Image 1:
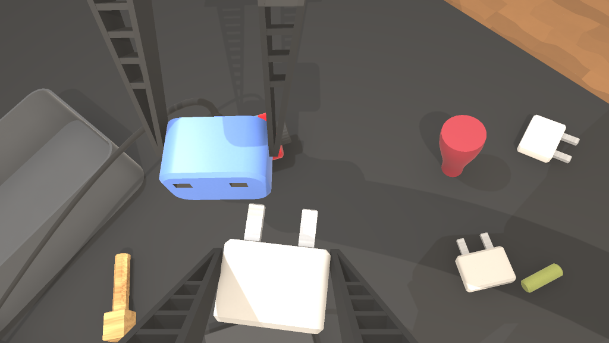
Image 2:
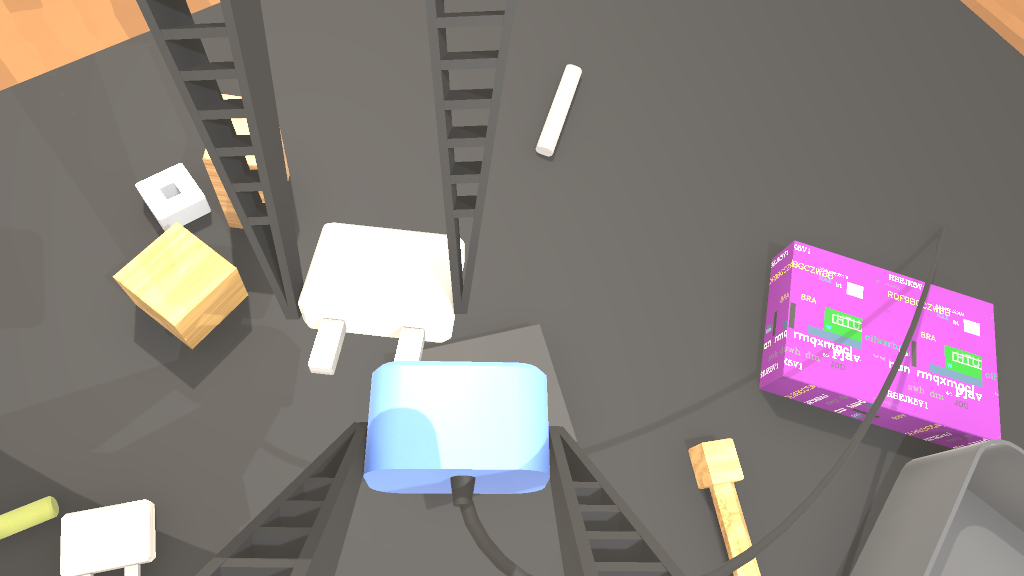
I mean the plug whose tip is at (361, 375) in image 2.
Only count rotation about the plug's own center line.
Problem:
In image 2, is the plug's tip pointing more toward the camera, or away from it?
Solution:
Toward
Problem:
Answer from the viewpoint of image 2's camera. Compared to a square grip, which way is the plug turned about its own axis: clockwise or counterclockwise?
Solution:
Clockwise
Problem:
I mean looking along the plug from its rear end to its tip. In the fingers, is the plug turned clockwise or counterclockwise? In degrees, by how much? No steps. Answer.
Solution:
5.2 deg counterclockwise
